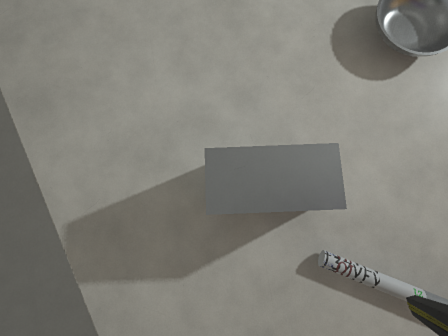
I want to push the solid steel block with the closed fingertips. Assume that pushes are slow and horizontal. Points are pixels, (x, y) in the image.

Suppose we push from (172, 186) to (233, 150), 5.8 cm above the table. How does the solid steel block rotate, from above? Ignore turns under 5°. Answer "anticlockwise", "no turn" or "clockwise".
clockwise
